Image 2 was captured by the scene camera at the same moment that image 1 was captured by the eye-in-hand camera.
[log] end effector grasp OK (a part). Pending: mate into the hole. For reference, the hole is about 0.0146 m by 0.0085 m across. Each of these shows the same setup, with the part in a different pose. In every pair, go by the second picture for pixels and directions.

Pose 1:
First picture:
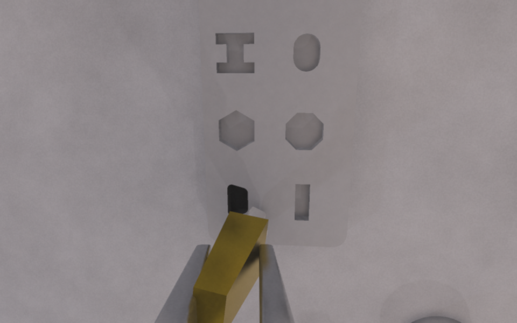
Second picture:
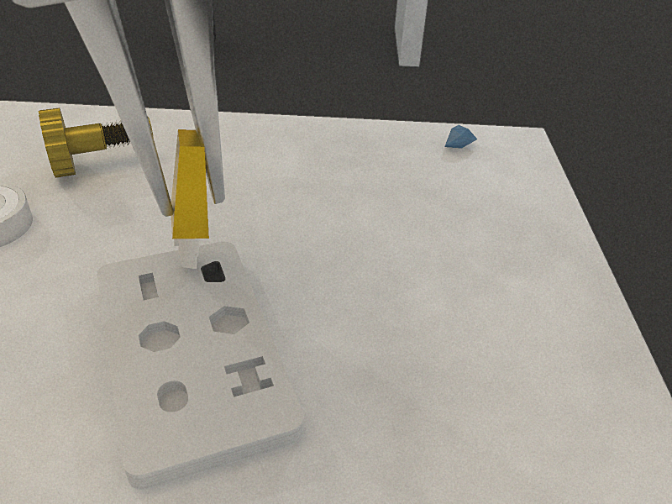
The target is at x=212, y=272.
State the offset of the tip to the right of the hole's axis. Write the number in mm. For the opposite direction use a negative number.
-10.3

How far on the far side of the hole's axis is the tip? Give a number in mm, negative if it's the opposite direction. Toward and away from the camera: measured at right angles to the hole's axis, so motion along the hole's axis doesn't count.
6.8
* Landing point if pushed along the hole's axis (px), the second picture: x=189, y=266
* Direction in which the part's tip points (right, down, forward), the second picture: [-0.15, 0.80, 0.59]

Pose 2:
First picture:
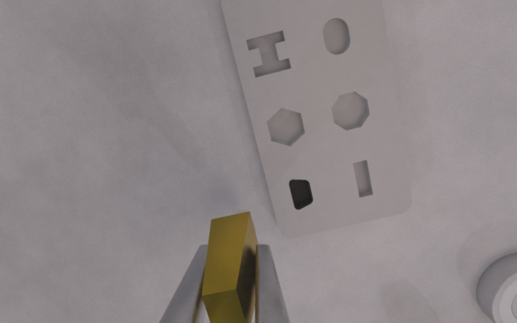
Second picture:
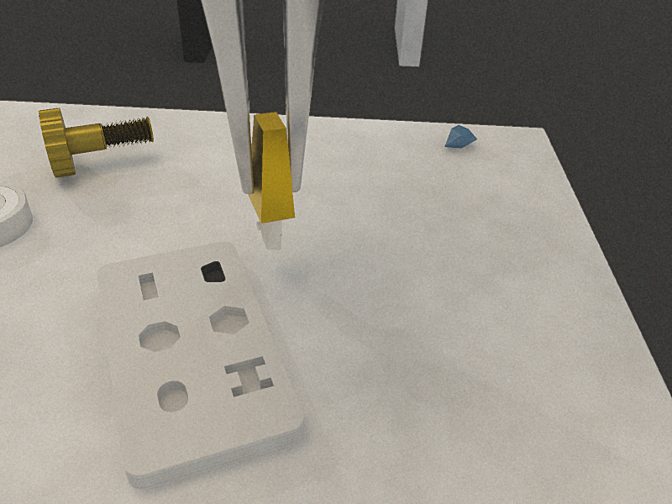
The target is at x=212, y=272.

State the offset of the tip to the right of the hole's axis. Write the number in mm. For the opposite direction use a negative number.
28.3

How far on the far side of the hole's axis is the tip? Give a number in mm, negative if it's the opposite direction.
8.8
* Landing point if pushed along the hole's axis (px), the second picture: x=271, y=256
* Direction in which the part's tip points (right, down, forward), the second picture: [-0.06, 0.78, 0.63]

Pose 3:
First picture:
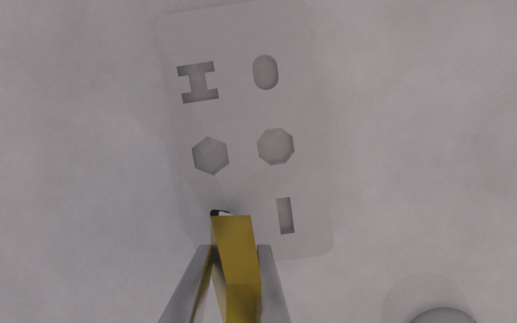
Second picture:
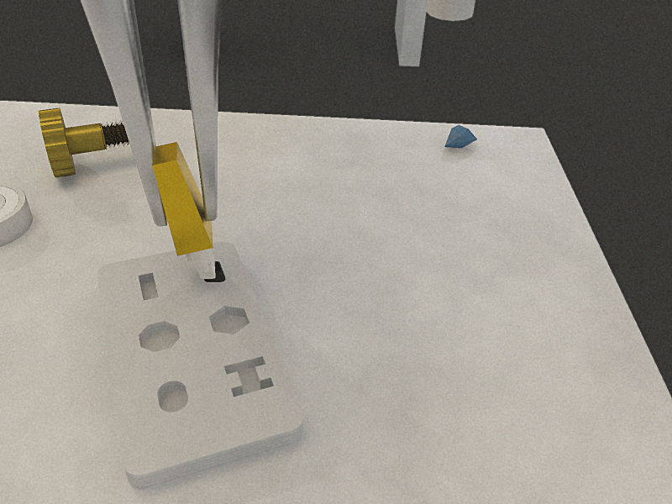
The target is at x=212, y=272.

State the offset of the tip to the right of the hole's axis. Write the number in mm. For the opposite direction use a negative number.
-2.1

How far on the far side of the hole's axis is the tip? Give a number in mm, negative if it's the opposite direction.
-0.8
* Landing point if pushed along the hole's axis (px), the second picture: x=208, y=274
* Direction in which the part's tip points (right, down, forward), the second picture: [0.14, 0.76, 0.64]

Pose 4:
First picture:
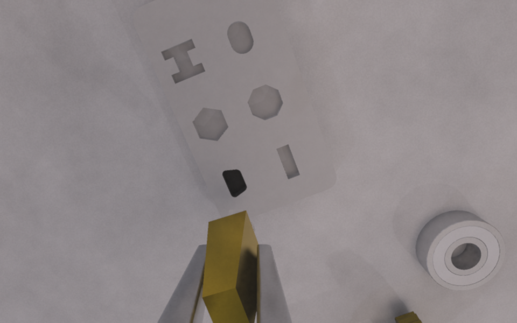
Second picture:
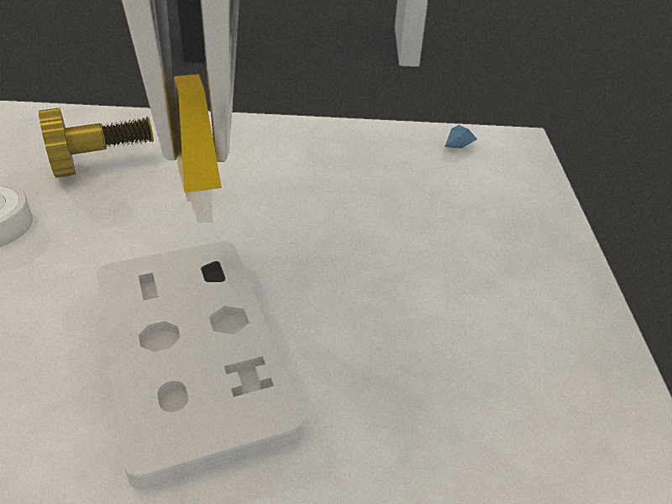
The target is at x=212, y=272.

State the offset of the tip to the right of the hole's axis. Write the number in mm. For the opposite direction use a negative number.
-1.2

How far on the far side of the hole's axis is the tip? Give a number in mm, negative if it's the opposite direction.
10.8
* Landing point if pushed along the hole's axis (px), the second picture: x=208, y=258
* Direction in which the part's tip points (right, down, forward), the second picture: [-0.05, 0.77, 0.63]

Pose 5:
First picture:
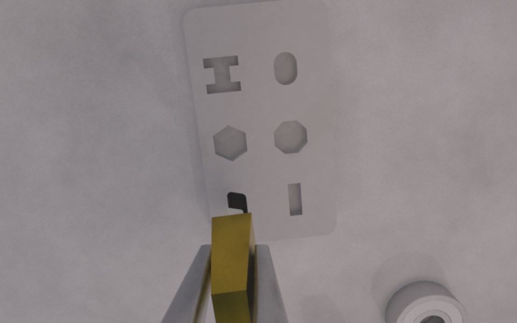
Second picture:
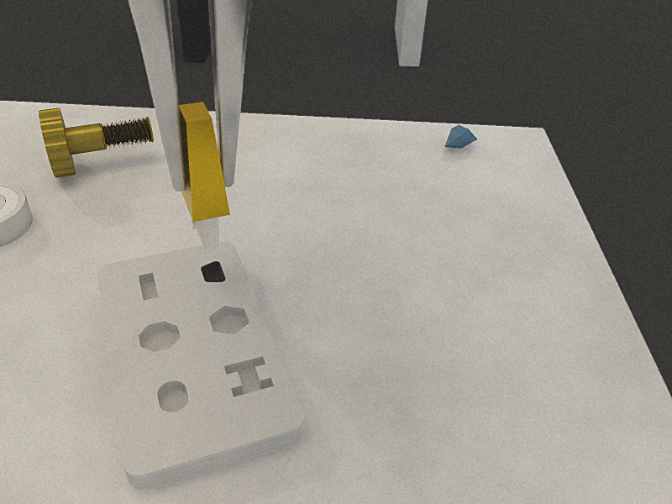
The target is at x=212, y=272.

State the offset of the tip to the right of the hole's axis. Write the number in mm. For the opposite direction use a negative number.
0.2

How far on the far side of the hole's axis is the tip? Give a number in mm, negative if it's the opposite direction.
-0.4
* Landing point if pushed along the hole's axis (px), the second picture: x=213, y=273
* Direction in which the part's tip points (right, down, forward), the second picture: [-0.04, 0.77, 0.63]

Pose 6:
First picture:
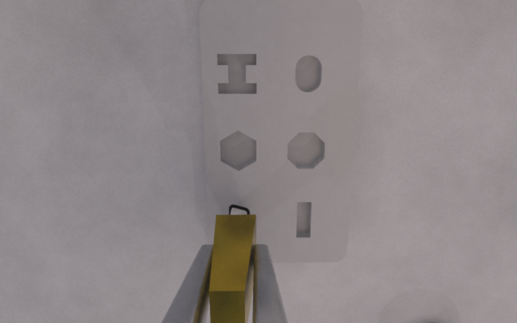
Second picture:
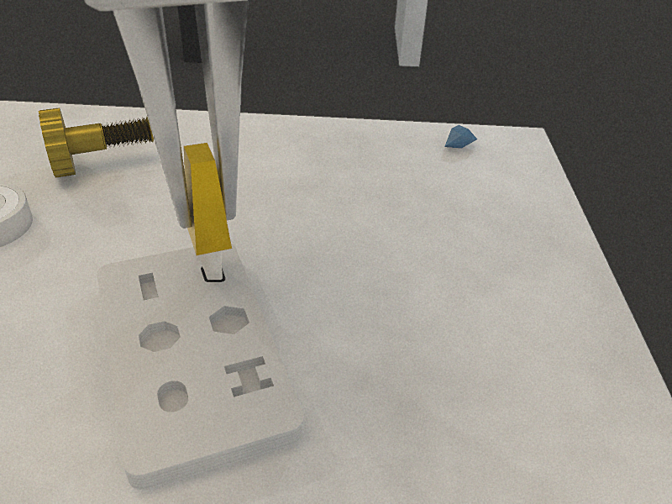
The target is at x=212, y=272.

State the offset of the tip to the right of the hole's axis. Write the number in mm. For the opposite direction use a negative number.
0.0

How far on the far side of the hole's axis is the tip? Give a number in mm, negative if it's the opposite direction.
0.0
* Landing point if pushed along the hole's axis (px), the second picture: x=212, y=272
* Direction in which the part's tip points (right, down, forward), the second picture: [-0.04, 0.77, 0.63]
